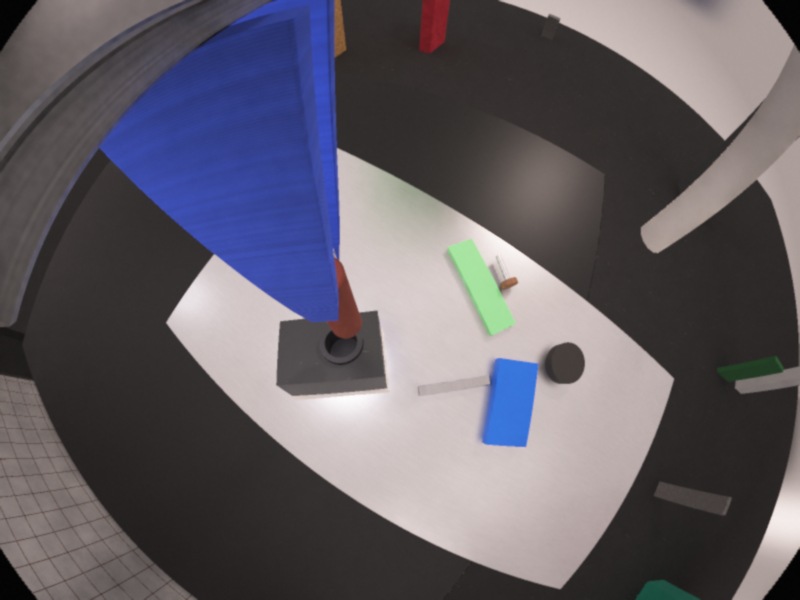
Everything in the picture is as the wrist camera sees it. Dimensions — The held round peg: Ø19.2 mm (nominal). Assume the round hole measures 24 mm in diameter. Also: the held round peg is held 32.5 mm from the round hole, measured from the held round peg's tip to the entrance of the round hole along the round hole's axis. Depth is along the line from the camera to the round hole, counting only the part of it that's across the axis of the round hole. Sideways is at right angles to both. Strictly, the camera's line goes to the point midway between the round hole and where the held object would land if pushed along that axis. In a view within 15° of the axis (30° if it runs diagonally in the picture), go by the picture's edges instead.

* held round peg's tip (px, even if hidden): (346, 323)
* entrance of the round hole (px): (340, 341)
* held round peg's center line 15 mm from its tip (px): (342, 314)
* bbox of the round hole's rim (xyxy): [324, 326, 357, 357]
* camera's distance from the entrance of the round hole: 21.0 cm
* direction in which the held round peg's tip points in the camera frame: [0.00, 0.40, 0.91]
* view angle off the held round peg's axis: 22°
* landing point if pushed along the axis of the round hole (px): (354, 344)
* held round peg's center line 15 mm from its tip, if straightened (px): (341, 311)

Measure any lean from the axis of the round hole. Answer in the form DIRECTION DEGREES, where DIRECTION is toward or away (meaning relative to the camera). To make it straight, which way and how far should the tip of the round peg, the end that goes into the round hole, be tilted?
toward 7

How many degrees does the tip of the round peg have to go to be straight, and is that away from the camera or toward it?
7°, toward the camera

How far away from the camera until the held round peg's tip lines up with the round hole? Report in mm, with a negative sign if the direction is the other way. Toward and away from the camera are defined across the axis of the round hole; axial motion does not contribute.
+6.3

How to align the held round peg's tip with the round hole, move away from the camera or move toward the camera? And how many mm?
away, 6.3 mm
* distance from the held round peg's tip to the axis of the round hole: 10.5 mm
